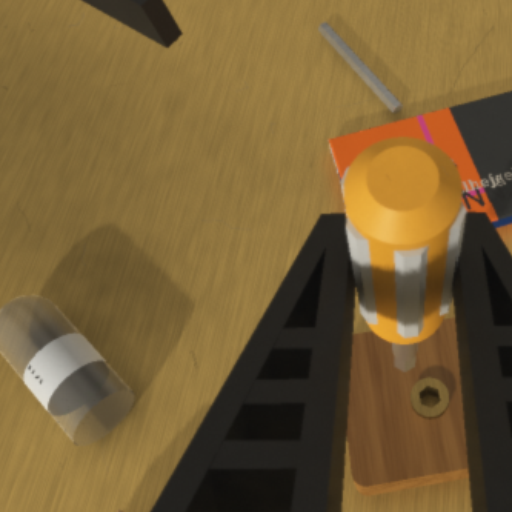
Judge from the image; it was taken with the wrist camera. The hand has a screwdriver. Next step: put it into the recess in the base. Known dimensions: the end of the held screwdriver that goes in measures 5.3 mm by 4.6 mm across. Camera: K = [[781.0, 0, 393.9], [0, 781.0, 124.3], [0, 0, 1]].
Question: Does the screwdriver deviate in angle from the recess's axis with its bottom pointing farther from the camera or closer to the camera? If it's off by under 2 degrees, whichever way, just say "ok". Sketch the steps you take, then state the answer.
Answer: If it were straight, the screwdriver would be seen about 20° from end-on
It's seen about 14° from end-on
Its upper end leans 20 - 14 = 6° closer to the camera, so its bottom points farther from the camera
Answer: Farther
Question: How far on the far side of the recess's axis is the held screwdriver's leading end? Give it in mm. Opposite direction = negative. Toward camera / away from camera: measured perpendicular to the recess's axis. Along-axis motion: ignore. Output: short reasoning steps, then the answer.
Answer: Bottom at [404, 360], recess at [429, 396]
Gap along the axis ≈ 20.7 mm
Pushed straight in, it lands at [406, 390]
Its miss has a component of 6.5 px farther from the camera
Scale that way ≈ 4.17 px/mm
Offset = 6.5 / 4.17 = 1.6 mm
Answer: +1.6
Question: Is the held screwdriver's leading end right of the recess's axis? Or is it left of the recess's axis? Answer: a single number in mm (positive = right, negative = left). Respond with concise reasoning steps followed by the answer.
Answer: Bottom at [404, 360], recess at [429, 396]
Gap along the axis ≈ 20.7 mm
Pushed straight in, it lands at [406, 390]
Its miss has a component of 23.2 px left
Scale that way ≈ 4.14 px/mm
Offset = 23.2 / 4.14 = 5.6 mm
Answer: -5.6
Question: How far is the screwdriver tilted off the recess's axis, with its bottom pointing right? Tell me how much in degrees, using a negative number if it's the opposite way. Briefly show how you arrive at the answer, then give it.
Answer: Bottom at [404, 360]
50 mm back along its center line: [404, 286]
If it were straight, that would be at [399, 257]
The difference has a component of 4.4 px right
At about 5.96 px/mm, that's 4.4 / 5.96 = 0.7 mm
Its upper end leans asin(0.7 / 50) = 1° that way, so its bottom points left
Answer: -1
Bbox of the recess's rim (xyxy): [419, 386, 440, 407]
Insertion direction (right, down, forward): [0.03, 0.59, 0.80]
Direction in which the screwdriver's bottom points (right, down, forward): [0.01, 0.51, 0.86]
